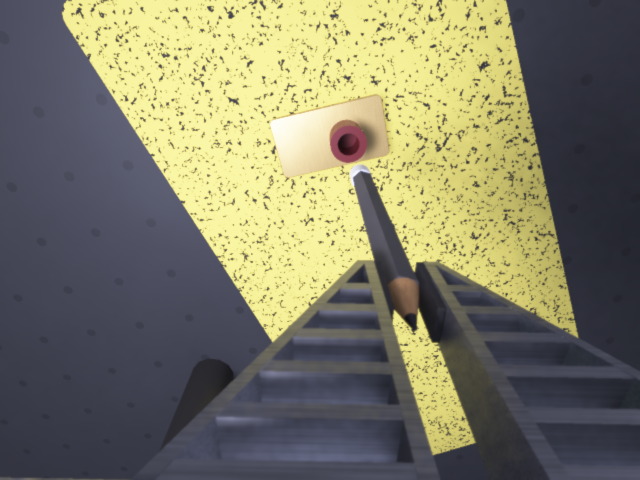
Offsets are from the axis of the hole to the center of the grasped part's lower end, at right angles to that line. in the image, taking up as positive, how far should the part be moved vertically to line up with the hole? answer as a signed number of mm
-1.7 mm
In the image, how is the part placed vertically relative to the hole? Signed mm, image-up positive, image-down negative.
+1.7 mm
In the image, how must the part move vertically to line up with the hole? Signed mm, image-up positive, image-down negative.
-1.7 mm
